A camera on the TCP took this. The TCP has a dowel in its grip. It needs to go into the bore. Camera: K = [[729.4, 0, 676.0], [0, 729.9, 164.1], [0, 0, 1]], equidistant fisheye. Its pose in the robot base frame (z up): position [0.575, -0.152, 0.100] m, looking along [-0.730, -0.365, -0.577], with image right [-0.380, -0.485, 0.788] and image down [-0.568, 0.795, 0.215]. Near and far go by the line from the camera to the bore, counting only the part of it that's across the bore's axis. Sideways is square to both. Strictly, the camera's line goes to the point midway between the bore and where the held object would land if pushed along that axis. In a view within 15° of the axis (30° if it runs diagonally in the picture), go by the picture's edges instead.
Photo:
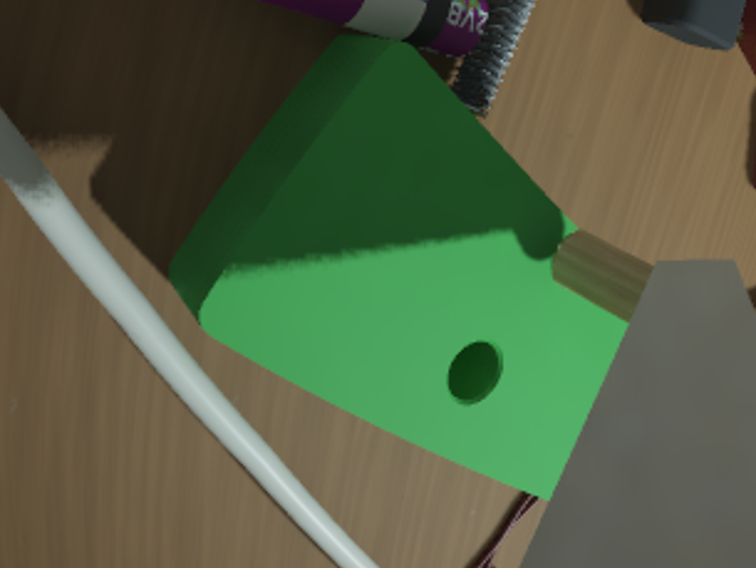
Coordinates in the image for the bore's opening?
x=475, y=372
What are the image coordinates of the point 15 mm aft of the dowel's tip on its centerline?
x=625, y=286
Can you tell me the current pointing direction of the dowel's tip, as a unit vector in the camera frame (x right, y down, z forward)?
[-0.85, -0.38, 0.37]
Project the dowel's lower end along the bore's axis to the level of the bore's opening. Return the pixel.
x=551, y=247
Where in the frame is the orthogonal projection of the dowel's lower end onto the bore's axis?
x=489, y=381
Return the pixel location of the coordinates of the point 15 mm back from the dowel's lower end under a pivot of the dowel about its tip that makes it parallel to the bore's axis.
x=619, y=276
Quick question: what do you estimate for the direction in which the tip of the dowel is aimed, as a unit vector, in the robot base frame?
[0.26, -0.02, -0.96]
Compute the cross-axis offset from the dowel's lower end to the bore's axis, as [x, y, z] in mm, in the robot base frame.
[-0.8, 30.6, 0.0]
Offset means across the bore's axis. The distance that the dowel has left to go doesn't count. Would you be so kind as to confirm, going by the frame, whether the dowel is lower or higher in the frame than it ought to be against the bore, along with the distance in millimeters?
Higher, 30.5 mm
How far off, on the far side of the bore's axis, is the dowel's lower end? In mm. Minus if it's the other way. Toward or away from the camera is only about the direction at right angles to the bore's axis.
2.8
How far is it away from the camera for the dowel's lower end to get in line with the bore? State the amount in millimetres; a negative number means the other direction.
-2.8
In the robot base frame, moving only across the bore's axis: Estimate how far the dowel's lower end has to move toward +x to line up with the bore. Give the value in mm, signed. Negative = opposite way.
-0.8
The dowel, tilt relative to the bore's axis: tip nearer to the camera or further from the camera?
Nearer
